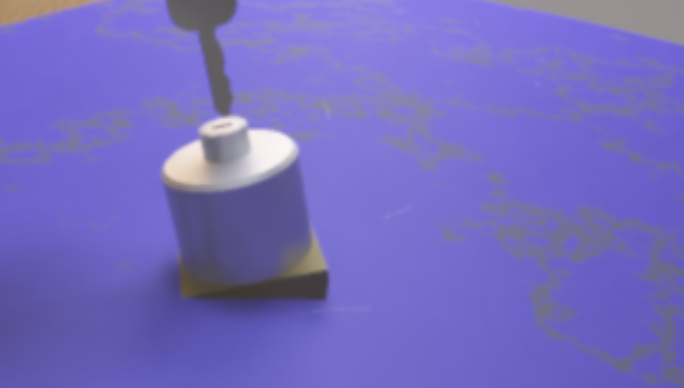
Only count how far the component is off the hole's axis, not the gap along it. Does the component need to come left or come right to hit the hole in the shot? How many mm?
Left, 2.5 mm
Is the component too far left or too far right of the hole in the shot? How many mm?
Right, 2.5 mm
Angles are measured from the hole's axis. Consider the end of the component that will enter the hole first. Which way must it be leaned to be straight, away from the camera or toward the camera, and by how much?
Away from the camera, 10°
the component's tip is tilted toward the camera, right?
yes
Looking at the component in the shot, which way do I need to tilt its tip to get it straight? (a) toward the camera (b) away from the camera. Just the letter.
b
